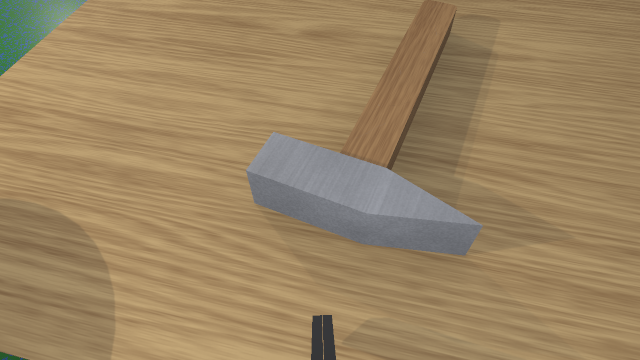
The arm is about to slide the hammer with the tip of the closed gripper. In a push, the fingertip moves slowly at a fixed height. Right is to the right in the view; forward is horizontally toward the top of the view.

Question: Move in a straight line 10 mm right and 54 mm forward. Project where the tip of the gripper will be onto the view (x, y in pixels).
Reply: (346, 199)

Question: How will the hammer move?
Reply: It slides along with almost no turn.
